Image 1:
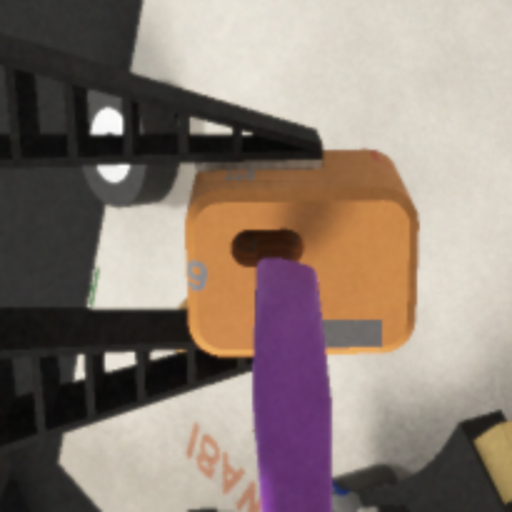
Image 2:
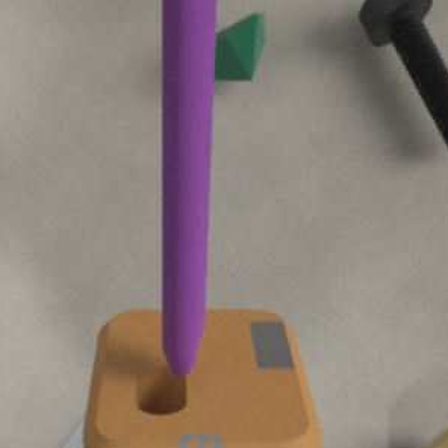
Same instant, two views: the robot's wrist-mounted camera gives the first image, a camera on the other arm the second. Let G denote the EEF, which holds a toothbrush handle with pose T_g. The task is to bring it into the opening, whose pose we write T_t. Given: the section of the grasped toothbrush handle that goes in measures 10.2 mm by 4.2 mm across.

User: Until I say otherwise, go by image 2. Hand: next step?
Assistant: Turn the toothbrush handle 12° counterclockwise, as seen from its tail end. Shift the toothbrush handle 0.003 m left and 0.003 m closer to the camera. Then slide it straight in.

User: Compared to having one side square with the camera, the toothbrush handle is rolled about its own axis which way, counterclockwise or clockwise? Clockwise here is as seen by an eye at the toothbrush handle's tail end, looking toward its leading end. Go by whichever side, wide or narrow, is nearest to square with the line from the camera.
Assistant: clockwise
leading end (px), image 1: [286, 267]
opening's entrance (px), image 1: [267, 248]
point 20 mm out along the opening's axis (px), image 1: [268, 279]
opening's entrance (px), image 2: [161, 389]
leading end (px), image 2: [183, 363]
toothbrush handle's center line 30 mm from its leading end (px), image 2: [188, 107]
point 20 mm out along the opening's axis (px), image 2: [158, 230]
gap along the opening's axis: 0.002 m
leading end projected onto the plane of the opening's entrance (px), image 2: [183, 377]
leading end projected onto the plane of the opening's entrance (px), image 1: [286, 264]
